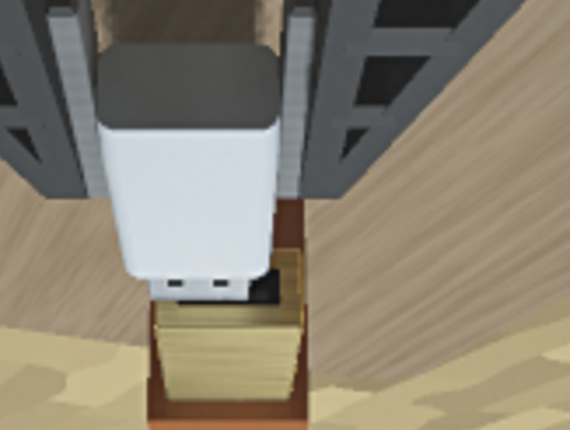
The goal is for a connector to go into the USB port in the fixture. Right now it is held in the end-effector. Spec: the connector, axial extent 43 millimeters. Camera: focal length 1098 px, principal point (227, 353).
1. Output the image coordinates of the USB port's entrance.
(228, 287)

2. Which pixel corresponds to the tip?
(199, 285)

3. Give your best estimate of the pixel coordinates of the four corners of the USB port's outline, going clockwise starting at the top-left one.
(177, 267), (280, 267), (280, 306), (176, 306)

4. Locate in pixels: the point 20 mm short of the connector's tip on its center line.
(195, 209)

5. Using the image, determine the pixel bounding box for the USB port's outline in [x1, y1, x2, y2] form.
[176, 267, 280, 306]

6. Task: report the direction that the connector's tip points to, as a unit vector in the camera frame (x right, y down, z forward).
[0.00, 0.34, 0.94]

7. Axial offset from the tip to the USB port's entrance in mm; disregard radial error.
0.2 mm

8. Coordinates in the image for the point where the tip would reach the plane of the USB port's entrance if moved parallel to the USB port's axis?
(199, 285)

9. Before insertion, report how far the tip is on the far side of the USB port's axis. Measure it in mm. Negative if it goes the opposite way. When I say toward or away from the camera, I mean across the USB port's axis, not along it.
0.3

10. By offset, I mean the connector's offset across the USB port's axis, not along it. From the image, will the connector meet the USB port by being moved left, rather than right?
No

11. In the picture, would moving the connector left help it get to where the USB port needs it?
No
